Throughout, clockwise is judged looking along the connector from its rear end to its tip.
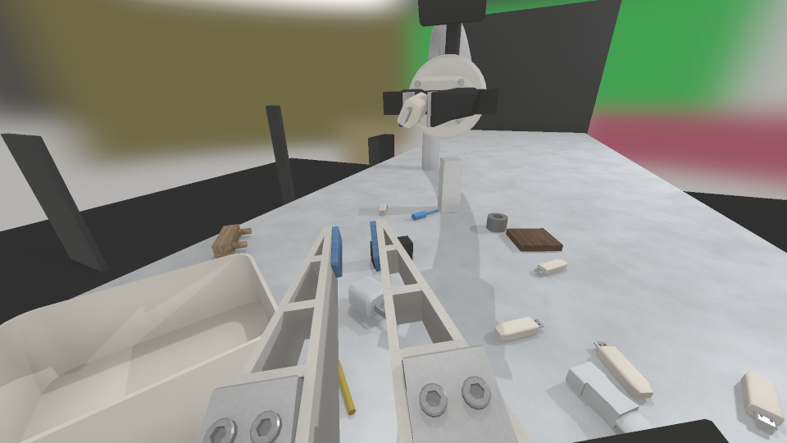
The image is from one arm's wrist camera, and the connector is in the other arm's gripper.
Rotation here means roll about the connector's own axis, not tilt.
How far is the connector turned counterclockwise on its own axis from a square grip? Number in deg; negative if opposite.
26
